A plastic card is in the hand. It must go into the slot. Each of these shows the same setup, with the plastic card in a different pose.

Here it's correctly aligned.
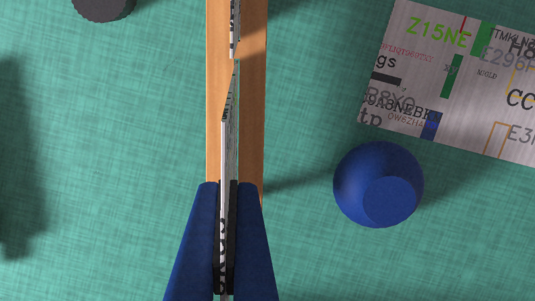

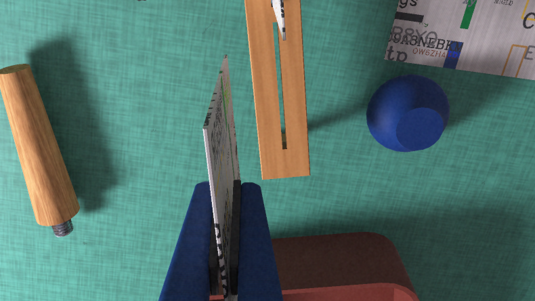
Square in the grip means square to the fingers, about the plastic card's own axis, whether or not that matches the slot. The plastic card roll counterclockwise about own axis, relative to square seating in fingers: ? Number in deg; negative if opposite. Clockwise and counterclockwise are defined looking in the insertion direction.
+6
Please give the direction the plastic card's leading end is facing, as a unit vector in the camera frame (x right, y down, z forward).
[0.00, -0.25, 0.97]

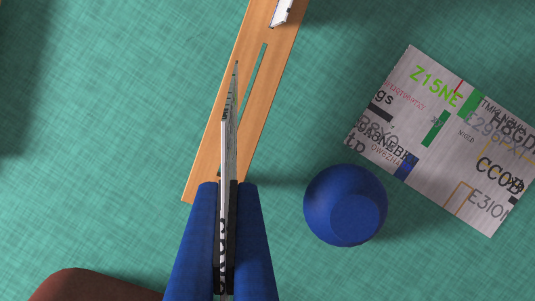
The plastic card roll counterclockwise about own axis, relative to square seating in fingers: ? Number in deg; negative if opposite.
0
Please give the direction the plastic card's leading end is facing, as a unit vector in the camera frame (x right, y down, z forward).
[0.00, -0.22, 0.98]

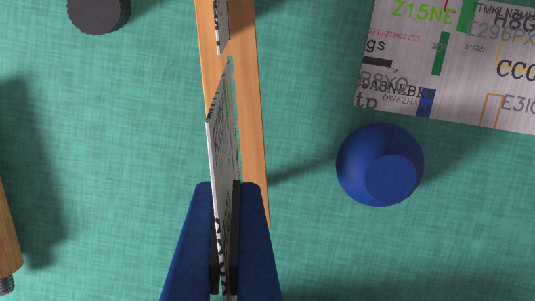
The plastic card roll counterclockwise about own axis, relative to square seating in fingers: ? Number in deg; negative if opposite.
+6
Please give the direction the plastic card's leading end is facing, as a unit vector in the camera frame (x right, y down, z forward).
[0.00, -0.22, 0.98]
